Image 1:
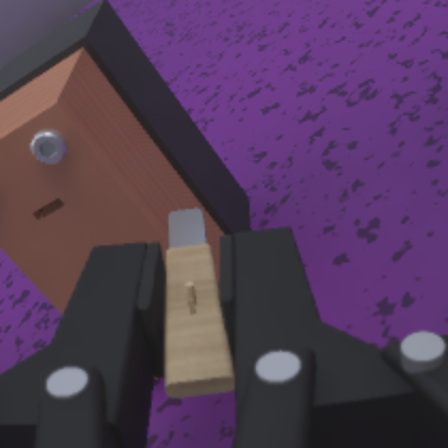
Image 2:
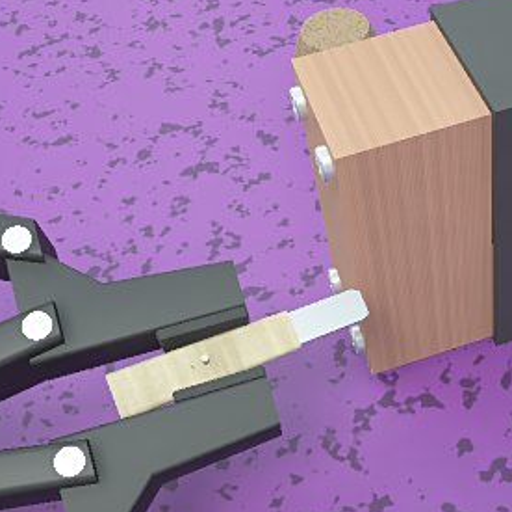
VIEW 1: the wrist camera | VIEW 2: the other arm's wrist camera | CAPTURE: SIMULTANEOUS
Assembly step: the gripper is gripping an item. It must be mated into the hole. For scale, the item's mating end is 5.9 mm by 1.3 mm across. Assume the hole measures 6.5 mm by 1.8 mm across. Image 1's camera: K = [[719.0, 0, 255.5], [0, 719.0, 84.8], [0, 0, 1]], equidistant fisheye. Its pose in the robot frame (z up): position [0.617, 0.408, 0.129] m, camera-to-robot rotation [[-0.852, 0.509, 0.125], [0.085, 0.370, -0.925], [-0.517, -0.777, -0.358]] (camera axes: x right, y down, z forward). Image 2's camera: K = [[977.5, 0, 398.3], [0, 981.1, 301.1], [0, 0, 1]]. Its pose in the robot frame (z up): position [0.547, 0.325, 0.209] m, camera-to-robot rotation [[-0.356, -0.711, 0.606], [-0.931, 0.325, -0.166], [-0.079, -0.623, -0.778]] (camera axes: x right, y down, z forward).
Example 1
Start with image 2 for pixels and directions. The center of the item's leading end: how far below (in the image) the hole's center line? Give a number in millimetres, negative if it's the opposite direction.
+23.9
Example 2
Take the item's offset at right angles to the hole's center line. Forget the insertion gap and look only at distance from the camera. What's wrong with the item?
Too close to the camera.
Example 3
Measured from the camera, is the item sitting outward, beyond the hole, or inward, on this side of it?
Inward
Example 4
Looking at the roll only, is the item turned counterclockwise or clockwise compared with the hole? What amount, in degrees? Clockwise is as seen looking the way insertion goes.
clockwise, 26.4°
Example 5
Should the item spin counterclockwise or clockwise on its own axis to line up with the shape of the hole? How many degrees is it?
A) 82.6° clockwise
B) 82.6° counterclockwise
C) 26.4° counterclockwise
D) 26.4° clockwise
C
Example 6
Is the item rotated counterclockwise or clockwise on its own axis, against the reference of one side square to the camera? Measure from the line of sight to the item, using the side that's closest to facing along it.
counterclockwise
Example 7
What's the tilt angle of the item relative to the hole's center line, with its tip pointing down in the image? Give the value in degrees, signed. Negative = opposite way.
-3.2
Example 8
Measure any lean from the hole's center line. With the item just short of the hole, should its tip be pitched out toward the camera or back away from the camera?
Out toward the camera
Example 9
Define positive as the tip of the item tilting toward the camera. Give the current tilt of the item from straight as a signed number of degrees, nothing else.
-5.7
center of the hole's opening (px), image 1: x=48, y=209
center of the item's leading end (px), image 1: x=185, y=212
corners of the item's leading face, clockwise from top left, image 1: x=172, y=211, x=198, y=207, x=198, y=212, x=172, y=216
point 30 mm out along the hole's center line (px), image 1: x=9, y=321
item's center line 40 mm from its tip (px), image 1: x=198, y=360
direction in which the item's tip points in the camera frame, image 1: [-0.13, -0.31, 0.94]
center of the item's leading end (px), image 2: x=363, y=302
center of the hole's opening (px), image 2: x=323, y=173
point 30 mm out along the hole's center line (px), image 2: x=160, y=221
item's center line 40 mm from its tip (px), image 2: x=144, y=386
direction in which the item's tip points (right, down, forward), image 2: [0.91, -0.35, 0.23]
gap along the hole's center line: 0.4 mm
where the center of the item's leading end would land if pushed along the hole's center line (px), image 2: x=365, y=301
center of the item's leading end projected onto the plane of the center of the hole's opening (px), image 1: x=185, y=210
